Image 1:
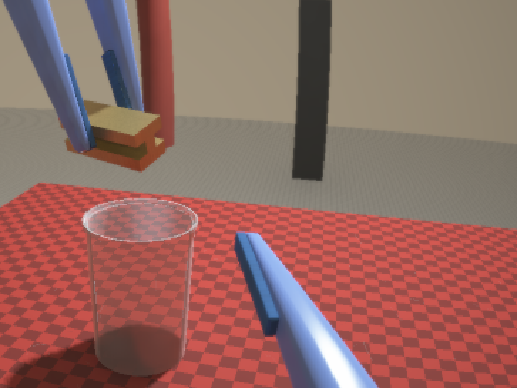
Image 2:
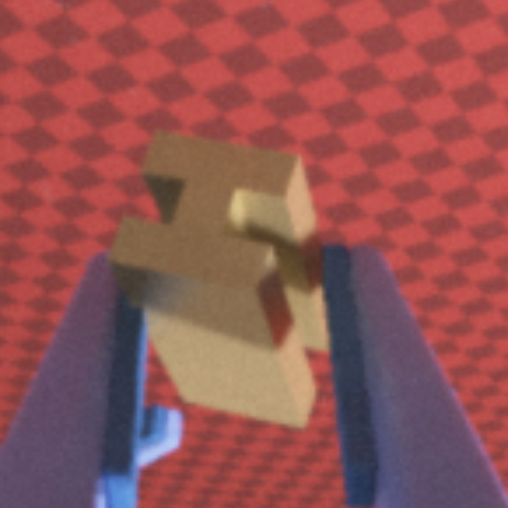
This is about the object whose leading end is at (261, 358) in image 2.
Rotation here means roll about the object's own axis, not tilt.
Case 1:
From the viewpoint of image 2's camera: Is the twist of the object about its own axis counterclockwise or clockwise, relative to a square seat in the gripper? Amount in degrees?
clockwise, 18.0 degrees

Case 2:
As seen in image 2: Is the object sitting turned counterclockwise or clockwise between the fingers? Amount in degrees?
clockwise, 18.0 degrees

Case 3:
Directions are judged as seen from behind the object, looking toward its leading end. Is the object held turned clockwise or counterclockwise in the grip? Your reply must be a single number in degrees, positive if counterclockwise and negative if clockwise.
-18.0
